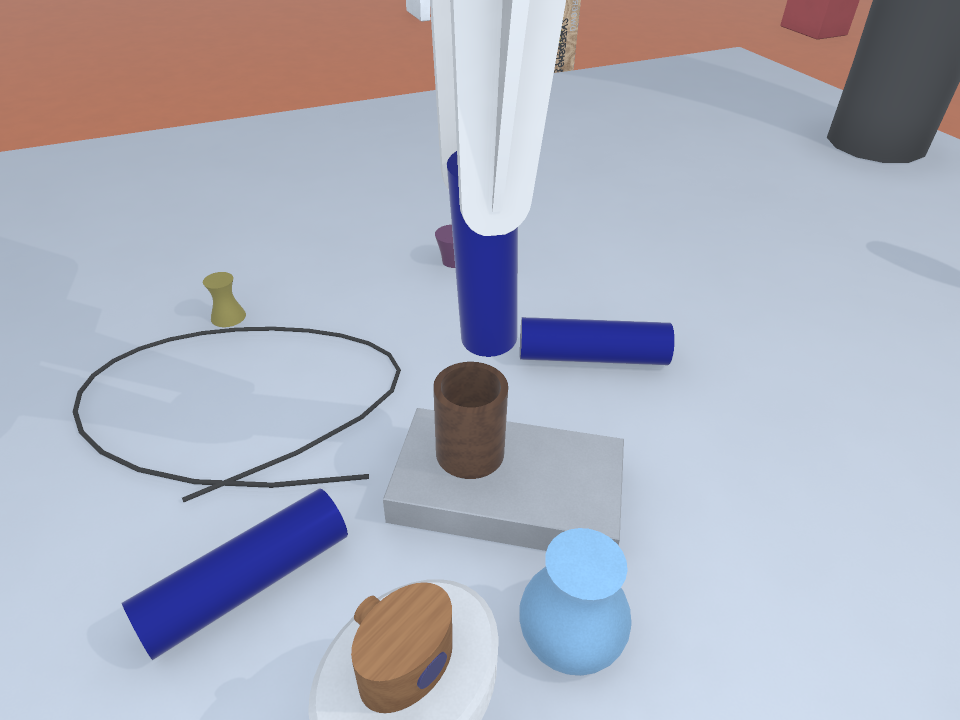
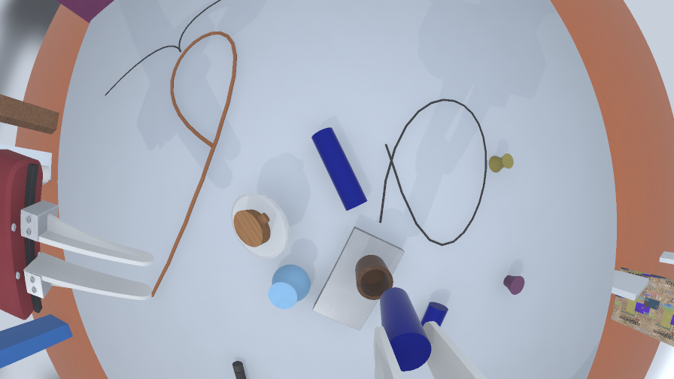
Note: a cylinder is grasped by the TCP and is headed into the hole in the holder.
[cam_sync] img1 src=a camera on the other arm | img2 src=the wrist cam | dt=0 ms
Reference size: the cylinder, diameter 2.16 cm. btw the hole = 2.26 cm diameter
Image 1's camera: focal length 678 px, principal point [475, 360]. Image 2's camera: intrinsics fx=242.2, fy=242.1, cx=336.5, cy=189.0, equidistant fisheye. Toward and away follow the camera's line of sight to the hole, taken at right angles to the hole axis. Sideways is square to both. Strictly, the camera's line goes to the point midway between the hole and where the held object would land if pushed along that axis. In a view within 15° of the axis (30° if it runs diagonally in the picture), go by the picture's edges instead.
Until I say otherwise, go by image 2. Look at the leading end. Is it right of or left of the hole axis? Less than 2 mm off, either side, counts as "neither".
right

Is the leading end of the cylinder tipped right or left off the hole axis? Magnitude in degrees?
3° right

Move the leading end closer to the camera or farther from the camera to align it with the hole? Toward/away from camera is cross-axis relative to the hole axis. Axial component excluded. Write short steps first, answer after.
Image 2: leading end at [394, 301], hole at [375, 283]
Image 1: leading end at [489, 336], hole at [470, 386]
Let g be the gap along the axis, d the offset away from image 2's camera, and s the offset to the right in image 2
s ≈ 8.7 mm
In image 2 it looks 17.4 mm out along the axis: 0.36 g + 0.93 d - 0.06 s = 17.4
In image 1 it looks 19.2 mm out along the axis: 0.73 g + 0.41 d + 0.55 s = 19.2
Solving: g = 11.4 mm, d = 14.9 mm
So: closer

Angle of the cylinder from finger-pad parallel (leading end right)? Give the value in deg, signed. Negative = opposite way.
8

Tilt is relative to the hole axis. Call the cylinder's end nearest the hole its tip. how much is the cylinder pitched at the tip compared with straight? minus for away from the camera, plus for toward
-6°

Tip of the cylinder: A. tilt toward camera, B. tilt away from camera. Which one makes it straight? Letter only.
A
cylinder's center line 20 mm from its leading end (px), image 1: [487, 297]
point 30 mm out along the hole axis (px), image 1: [471, 322]
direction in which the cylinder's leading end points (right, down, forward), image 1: [0.04, 0.68, 0.74]
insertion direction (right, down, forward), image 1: [-0.01, 0.76, 0.65]
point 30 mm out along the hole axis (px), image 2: [379, 298]
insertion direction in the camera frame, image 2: [0.05, 0.04, 1.00]
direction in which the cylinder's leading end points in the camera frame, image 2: [0.14, 0.12, 0.98]
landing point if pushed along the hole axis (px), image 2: [391, 295]
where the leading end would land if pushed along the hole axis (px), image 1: [488, 358]

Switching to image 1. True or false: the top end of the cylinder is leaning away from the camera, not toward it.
False
